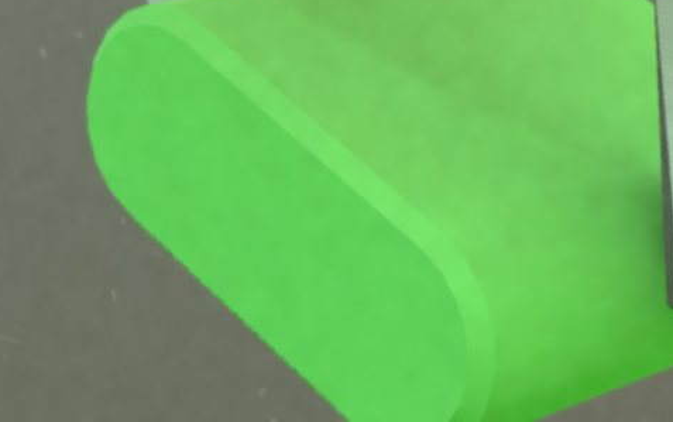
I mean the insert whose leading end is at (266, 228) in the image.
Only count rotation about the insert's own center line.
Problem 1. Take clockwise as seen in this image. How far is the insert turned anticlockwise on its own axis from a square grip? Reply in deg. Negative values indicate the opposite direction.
-26
